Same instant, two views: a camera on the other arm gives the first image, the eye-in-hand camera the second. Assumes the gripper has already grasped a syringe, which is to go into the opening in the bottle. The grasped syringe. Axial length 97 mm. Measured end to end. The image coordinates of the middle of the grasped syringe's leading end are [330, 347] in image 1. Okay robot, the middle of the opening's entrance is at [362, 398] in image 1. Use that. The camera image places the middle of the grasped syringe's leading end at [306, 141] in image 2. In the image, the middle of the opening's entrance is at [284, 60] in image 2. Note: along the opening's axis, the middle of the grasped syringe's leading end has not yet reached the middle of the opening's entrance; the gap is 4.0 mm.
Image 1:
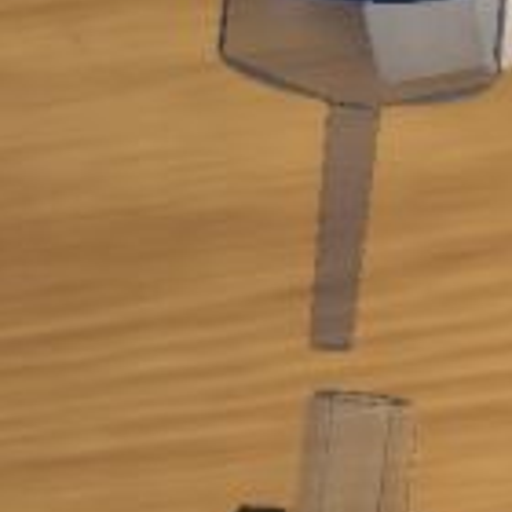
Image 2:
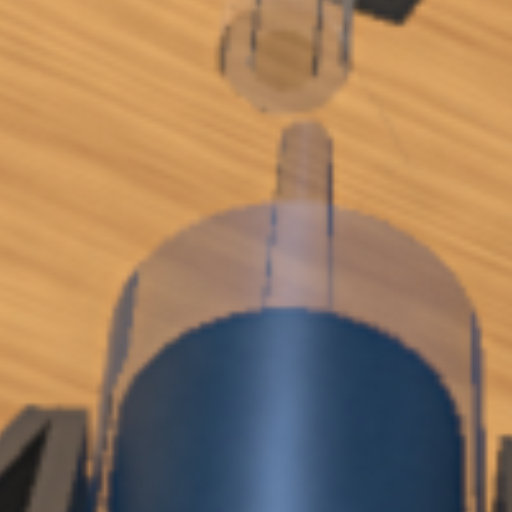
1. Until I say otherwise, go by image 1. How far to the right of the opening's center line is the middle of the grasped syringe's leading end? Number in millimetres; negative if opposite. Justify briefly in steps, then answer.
Tip at [330, 347], opening at [362, 398]
Gap along the axis ≈ 4.0 mm
Pushed straight in, it lands at [324, 397]
Its miss has a component of 38.4 px to the left
Scale that way ≈ 12.66 px/mm
Offset = 38.4 / 12.66 = 3.0 mm
Answer: -3.0
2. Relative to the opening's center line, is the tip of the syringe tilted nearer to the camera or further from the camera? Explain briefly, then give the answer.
Tip at [330, 347]
20 mm back along its center line: [354, 101]
If it were straight, that would be at [359, 100]
The difference has a component of 1.8 px further from the camera
At about 3.3 px/mm, that's 1.8 / 3.3 = 0.5 mm
Its back end leans asin(0.5 / 20) = 1° that way, so its tip points nearer to the camera
Answer: Nearer
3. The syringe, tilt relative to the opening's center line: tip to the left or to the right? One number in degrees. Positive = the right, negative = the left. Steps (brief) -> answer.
Tip at [330, 347]
20 mm back along its center line: [354, 101]
If it were straight, that would be at [359, 100]
The difference has a component of 5.2 px to the left
At about 12.47 px/mm, that's 5.2 / 12.47 = 0.4 mm
Its back end leans asin(0.4 / 20) = 1° that way, so its tip points to the right
Answer: 1
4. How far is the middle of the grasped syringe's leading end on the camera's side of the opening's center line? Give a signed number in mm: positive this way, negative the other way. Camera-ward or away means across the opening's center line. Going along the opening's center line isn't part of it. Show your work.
Image 1: tip at [330, 347], opening at [362, 398]
Image 2: tip at [306, 141], opening at [284, 60]
Let g be the gap along the axis, d the offset away from image 1's camera, and s the offset to the right in image 1
s ≈ -3.0 mm
In image 1 it looks 3.7 mm out along the axis: 0.99 g - 0.11 d = 3.7
In image 2 it looks 5.2 mm out along the axis: 0.51 g + 0.81 d - 0.29 s = 5.2
Solving: g = 4.0 mm, d = 2.8 mm
Answer: -2.8
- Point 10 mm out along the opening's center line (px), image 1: [377, 272]
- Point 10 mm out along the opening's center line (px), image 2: [277, 139]
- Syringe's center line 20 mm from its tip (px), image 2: [296, 323]
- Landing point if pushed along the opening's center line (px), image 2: [308, 109]
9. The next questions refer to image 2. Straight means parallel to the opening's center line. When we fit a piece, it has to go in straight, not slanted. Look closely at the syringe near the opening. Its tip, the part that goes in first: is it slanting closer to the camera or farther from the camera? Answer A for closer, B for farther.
A
